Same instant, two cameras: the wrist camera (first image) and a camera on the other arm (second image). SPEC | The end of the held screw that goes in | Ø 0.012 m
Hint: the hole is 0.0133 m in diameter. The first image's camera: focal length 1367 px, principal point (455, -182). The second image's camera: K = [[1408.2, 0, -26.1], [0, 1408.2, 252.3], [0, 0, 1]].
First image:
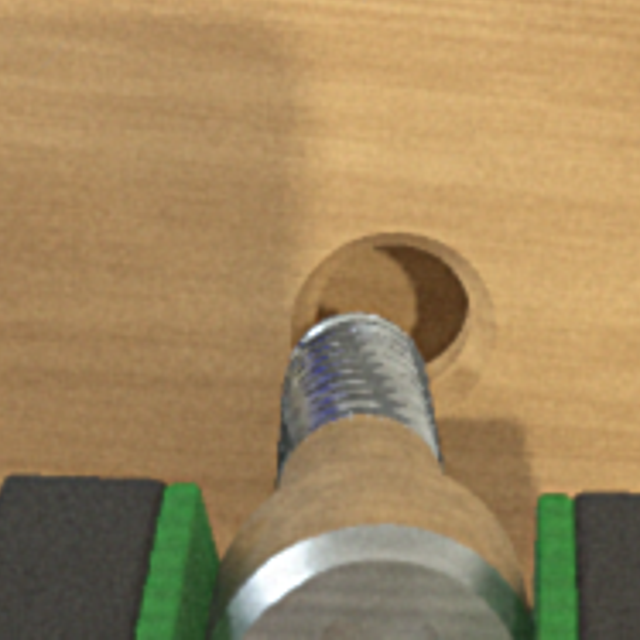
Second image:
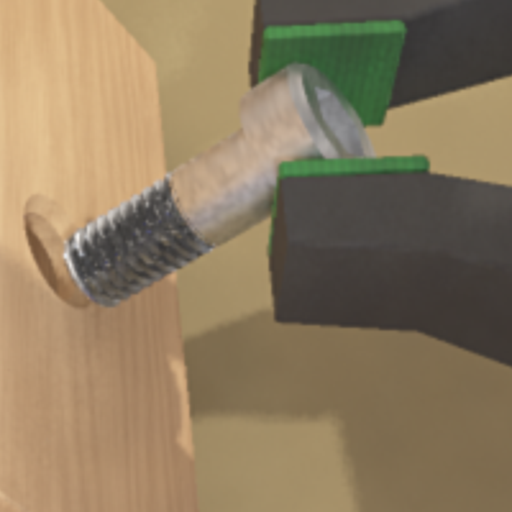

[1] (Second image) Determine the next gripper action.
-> Tilt the held screw's rear end 6° toward the bottom of the picture and 3° further from the camera, pivoting on its tip. Move the held screw 4 mm toward the top of the picture. Then guide it straight in.

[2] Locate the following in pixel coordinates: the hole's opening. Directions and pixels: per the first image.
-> (393, 330)

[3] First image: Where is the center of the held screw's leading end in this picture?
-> (355, 381)

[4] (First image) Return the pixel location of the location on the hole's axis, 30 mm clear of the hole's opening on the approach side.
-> (396, 571)

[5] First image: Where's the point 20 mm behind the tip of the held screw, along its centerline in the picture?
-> (362, 508)

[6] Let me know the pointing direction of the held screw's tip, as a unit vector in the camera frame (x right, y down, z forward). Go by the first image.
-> [-0.10, -0.02, 1.00]

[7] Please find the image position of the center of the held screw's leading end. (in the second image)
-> (89, 272)

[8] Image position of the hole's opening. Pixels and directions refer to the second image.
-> (60, 250)

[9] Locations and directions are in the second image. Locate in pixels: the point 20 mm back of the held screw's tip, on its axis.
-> (206, 202)

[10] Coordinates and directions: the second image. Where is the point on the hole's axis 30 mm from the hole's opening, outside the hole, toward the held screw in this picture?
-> (252, 161)

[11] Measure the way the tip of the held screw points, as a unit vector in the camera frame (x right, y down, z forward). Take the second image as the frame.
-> [-0.72, 0.46, 0.52]

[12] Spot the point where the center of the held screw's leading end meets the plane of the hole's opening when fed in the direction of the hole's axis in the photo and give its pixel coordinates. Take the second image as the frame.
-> (74, 278)

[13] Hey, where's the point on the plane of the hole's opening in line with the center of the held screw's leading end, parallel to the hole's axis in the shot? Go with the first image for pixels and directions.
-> (355, 365)

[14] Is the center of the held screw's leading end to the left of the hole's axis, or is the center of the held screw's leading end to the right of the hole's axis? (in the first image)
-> left

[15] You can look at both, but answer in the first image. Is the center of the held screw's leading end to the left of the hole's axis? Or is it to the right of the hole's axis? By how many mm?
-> 3 mm left
